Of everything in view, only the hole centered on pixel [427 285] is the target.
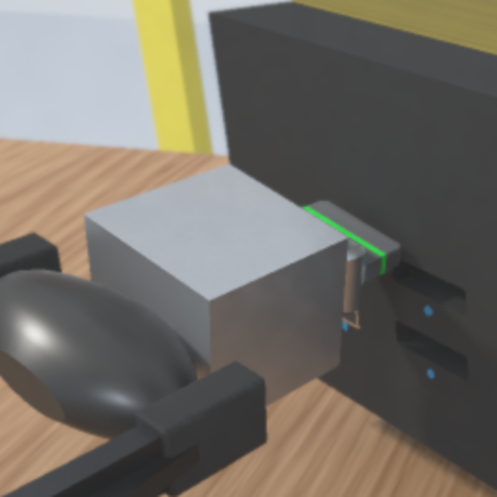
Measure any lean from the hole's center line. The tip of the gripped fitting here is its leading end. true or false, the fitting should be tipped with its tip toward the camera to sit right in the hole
true

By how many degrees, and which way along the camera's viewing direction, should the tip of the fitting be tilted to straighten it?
7° toward the camera

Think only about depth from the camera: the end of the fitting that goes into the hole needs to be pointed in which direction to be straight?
Toward the camera

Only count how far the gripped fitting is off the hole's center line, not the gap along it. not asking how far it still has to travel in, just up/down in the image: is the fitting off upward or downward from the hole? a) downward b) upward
b

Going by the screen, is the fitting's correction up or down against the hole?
The correction is down on the screen.

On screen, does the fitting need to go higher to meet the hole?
No

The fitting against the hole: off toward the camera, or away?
away

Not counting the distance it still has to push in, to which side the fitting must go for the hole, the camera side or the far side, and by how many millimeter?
To the camera side, 10.3 mm.

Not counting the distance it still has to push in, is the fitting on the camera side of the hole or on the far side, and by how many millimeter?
On the far side, 10.3 mm.

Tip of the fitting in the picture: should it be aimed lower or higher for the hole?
lower

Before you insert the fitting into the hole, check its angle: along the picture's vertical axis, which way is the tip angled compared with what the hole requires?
Up

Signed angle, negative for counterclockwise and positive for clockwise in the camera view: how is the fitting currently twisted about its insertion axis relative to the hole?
13°

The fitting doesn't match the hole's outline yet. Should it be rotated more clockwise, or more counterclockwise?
It should be rotated more counterclockwise.

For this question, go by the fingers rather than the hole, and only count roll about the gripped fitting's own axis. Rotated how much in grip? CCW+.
-4°
